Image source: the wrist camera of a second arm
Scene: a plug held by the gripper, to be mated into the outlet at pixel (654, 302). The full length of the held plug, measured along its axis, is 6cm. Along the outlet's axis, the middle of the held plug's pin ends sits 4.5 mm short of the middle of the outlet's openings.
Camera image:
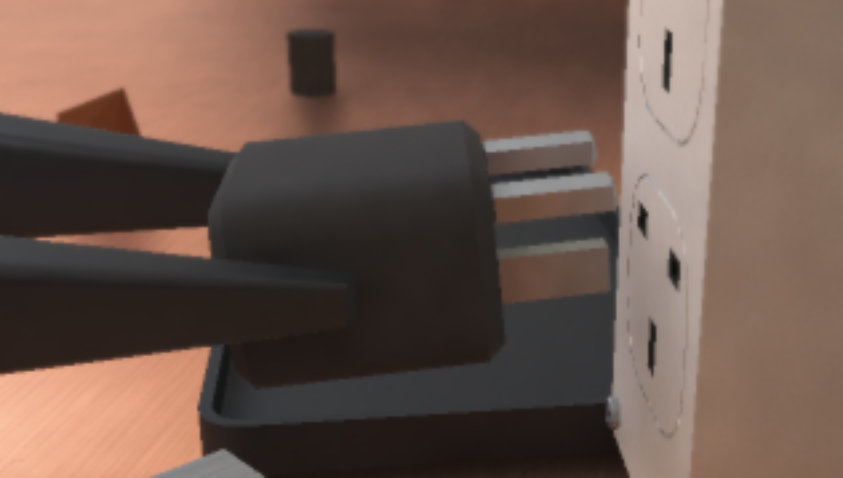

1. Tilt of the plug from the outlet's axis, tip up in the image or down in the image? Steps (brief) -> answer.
Tip at (606, 222)
50 mm back along its center line: (299, 256)
If it were straight, that would be at (295, 229)
The difference has a component of 26.8 px down in the image
At about 6.27 px/mm, that's 26.8 / 6.27 = 4.3 mm
Its tail end leans asin(4.3 / 50) = 5° that way, so its tip points up in the image
Final answer: up
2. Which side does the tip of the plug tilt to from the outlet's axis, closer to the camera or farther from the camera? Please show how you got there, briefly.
If it were straight, the plug would be seen about 80° from end-on
It's seen about 83° from end-on
Its tail end leans 83 - 80 = 3° farther from the camera, so its tip points closer to the camera
Final answer: closer
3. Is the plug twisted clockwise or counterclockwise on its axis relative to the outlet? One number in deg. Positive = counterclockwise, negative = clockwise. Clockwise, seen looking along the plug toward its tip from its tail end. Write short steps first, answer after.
Across its tip, its midline runs from (602, 155) to (610, 286)
Matched to the outlet, that would run from (602, 154) to (610, 287)
So it's rolled about 2° clockwise
Final answer: -2
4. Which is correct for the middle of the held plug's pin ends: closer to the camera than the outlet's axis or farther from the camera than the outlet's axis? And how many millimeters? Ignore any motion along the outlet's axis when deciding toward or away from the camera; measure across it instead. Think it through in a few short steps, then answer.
Tip at (606, 222), outlet at (654, 302)
Gap along the axis ≈ 4.5 mm
Pushed straight in, it lands at (633, 221)
Its miss has a component of 18.2 px farther from the camera
Scale that way ≈ 1.3 px/mm
Offset = 18.2 / 1.3 = 14.0 mm
Final answer: farther, 14.0 mm
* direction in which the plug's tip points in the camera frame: [0.99, -0.11, 0.06]
